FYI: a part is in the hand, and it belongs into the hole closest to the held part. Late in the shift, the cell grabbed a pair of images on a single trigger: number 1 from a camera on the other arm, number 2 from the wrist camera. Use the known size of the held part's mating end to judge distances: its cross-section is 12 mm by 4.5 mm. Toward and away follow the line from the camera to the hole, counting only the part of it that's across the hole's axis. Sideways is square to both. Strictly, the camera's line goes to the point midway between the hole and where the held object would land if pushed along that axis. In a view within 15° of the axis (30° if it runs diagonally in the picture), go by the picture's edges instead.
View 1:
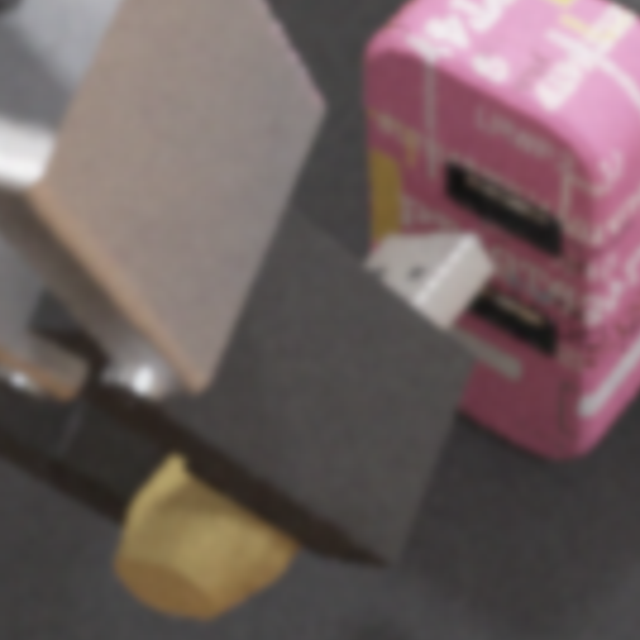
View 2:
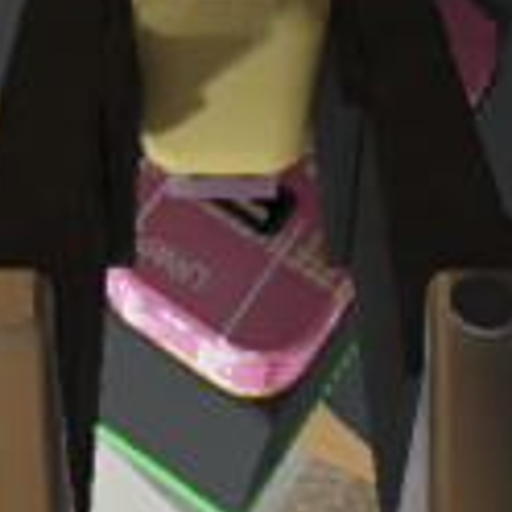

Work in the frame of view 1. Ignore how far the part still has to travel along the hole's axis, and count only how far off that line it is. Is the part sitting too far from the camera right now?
No

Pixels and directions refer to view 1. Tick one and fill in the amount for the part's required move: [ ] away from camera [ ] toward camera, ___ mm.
Away from camera, 4 mm

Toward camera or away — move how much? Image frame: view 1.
4 mm away from the camera.

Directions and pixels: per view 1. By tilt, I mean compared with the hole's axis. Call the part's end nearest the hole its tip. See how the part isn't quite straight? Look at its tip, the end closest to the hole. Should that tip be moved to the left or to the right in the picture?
Right

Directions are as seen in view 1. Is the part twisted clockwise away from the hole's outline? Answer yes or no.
No

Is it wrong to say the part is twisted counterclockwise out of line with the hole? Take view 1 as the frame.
No
